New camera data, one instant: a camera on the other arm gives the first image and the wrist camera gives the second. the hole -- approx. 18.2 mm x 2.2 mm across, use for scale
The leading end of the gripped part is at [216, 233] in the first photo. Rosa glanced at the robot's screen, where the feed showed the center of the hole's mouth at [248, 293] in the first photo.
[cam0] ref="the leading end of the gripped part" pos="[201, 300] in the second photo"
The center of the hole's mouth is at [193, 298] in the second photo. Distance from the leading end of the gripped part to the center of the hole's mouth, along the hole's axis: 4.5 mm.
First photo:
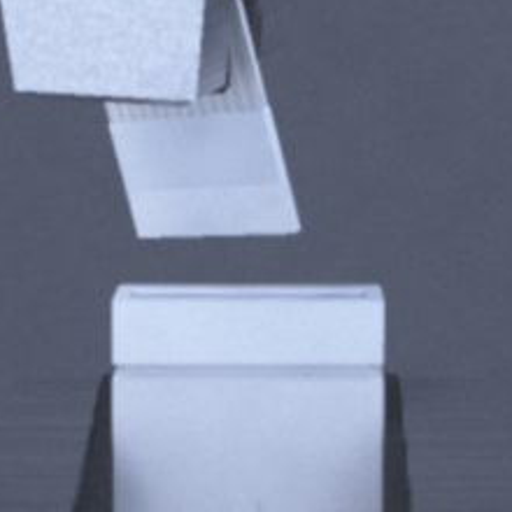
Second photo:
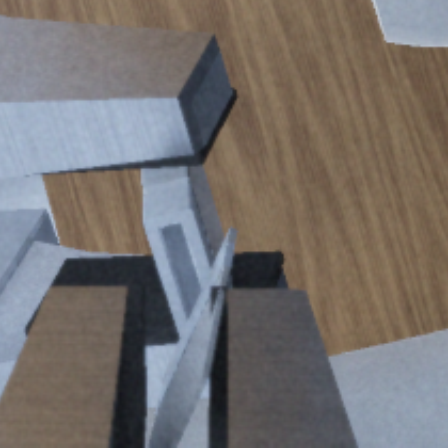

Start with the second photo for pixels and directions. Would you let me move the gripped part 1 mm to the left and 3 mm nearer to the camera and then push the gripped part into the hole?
Not yet. That move goes the wrong way. Swing the gripped part's tail end 7 degrees to the right and 13 degrees further from the camera, pivoting on its leading end. Roll it 38 degrees anticlockwise, as seen from its tail end. Move the gripped part 1 mm to the left and 3 mm further from the camera. Then guide it straight in.
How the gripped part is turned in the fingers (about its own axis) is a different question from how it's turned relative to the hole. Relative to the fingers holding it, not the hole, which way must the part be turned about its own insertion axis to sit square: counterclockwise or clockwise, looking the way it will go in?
Counterclockwise
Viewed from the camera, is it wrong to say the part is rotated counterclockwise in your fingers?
Yes
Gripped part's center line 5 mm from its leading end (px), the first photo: [201, 174]
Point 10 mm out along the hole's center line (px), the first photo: [248, 168]
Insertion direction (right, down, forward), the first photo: [0.00, 1.00, 0.01]
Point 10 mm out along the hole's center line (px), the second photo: [197, 358]
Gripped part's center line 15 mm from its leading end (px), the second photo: [186, 365]
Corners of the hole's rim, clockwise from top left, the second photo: [160, 229], [180, 224], [225, 365], [205, 369]
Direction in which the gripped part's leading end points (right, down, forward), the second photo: [0.11, -0.14, 0.98]
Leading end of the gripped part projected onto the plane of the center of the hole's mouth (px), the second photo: [199, 275]
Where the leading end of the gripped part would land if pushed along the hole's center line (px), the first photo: [216, 289]
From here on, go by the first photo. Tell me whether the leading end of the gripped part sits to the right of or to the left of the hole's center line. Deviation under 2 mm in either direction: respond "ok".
Left
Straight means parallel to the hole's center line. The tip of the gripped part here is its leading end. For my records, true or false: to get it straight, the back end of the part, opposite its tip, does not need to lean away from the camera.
False
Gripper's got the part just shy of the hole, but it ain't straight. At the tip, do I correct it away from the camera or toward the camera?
Toward
